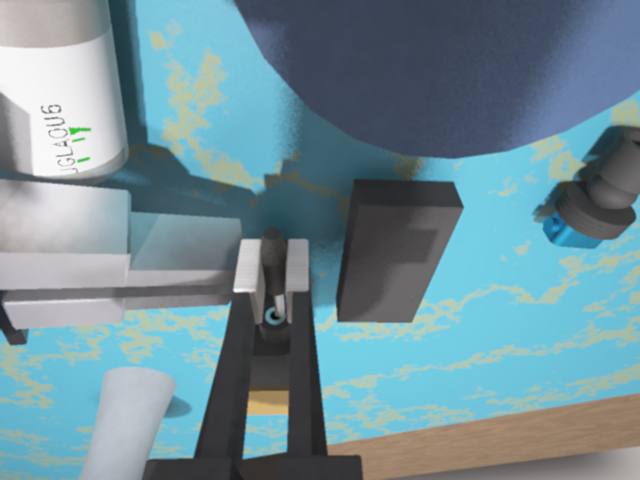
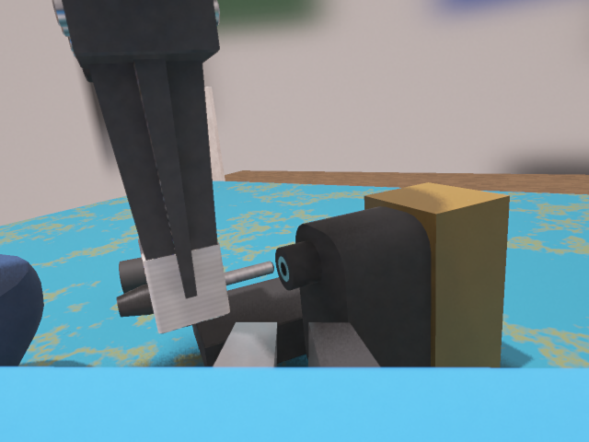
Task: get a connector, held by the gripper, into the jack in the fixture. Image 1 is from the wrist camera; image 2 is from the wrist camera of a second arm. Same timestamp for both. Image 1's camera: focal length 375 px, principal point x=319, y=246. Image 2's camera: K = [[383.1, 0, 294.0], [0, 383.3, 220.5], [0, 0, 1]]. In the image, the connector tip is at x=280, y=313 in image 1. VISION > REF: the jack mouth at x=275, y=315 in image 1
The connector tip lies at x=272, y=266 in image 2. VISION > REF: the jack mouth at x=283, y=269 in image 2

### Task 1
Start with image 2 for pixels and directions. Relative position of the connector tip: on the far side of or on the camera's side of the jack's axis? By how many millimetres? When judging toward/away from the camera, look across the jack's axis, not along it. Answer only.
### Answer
2 mm to the far side
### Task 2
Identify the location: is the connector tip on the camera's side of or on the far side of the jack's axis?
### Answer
far side
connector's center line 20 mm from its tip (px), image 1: x=277, y=282
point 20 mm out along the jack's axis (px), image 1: x=271, y=285
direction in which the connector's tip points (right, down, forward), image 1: [-0.02, 0.67, 0.74]
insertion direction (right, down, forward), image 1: [-0.02, 0.67, 0.74]
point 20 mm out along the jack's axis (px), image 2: x=221, y=285
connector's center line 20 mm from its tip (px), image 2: x=209, y=283
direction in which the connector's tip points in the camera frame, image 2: [0.90, -0.20, 0.39]
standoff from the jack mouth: 3 mm
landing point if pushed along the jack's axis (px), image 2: x=280, y=264
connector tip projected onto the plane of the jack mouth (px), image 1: x=280, y=317
